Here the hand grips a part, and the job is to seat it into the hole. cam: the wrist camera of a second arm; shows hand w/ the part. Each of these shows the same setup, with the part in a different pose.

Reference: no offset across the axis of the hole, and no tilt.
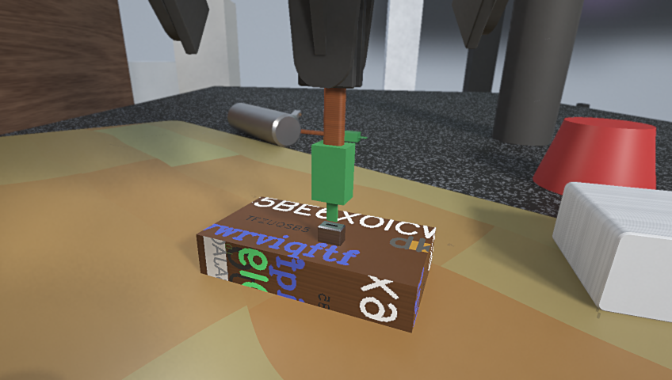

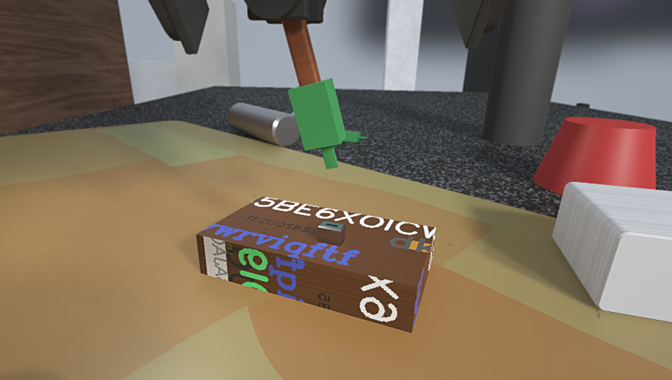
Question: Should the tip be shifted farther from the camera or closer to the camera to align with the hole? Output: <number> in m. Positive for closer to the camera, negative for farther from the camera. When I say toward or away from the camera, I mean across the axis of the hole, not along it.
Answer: -0.001
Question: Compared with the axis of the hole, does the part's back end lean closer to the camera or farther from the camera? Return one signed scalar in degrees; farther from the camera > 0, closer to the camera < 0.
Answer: 0

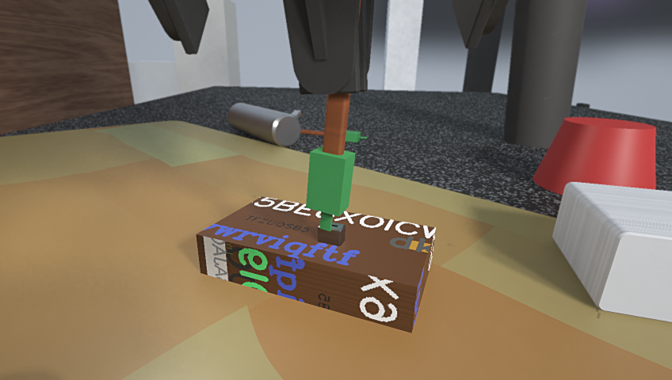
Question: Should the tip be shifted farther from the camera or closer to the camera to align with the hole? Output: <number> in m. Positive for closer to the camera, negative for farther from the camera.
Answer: -0.004
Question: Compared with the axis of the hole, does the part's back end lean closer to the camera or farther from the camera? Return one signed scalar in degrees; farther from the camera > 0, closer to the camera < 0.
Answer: -2

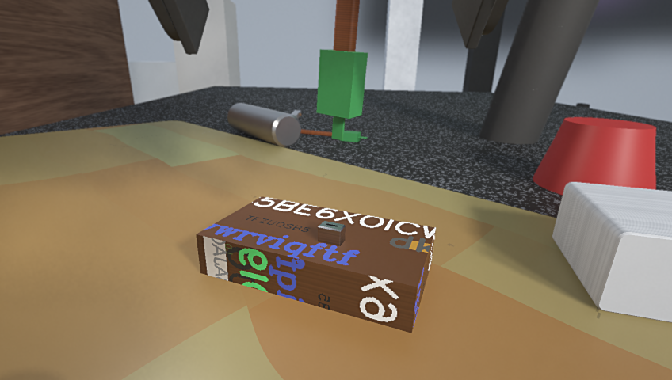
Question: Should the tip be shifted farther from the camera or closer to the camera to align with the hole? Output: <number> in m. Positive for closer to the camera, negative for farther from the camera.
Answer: 0.003
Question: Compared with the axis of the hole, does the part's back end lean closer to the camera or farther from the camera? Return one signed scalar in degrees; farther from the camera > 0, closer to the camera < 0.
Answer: -4

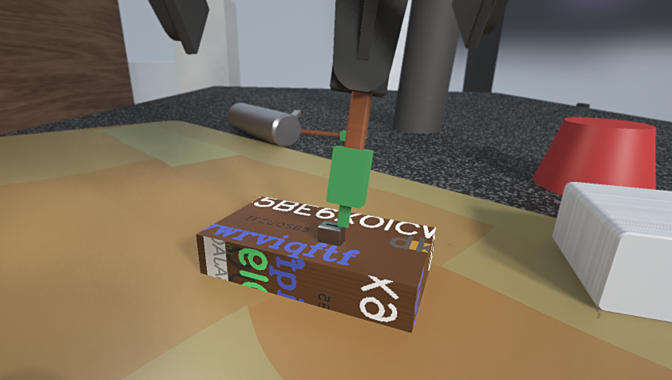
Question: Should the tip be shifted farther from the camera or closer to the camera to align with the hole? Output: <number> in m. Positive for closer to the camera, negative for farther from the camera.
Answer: -0.001
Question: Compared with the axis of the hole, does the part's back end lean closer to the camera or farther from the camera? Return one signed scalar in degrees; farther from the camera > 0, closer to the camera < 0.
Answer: 9

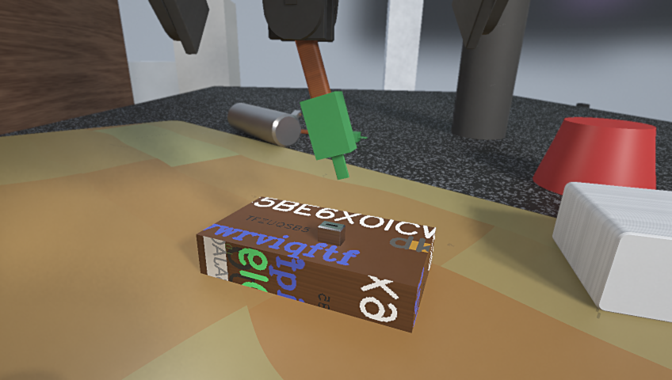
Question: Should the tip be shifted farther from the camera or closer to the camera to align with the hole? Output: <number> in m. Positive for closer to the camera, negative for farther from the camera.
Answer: -0.001
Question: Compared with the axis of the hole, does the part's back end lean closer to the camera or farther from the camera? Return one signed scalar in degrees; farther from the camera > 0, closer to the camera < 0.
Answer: 9

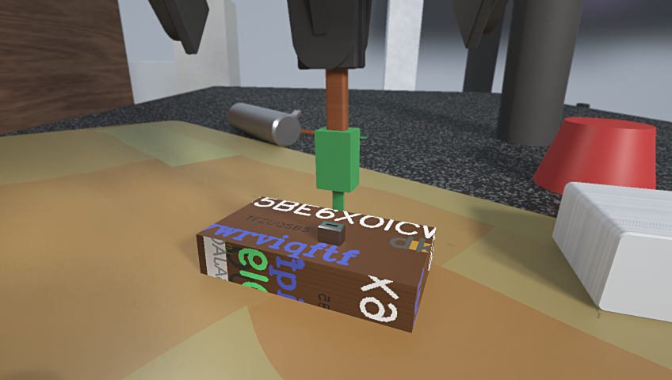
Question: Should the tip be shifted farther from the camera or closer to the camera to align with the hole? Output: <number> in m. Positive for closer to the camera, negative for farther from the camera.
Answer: -0.002
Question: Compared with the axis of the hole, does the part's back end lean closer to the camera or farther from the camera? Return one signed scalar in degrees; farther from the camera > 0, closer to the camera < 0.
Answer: 0

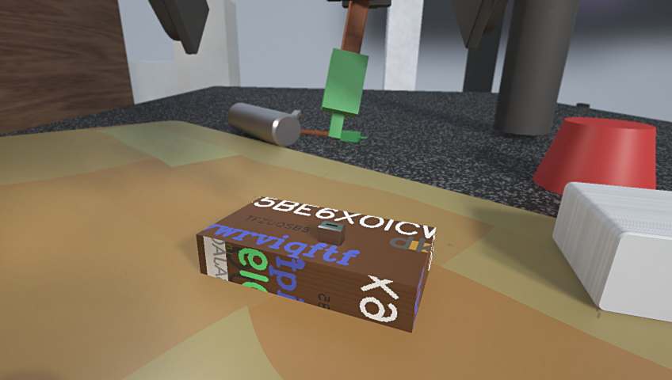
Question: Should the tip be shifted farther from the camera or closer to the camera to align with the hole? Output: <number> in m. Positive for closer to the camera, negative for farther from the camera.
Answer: 0.004
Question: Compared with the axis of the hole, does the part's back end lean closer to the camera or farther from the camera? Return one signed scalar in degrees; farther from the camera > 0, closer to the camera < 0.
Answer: 17
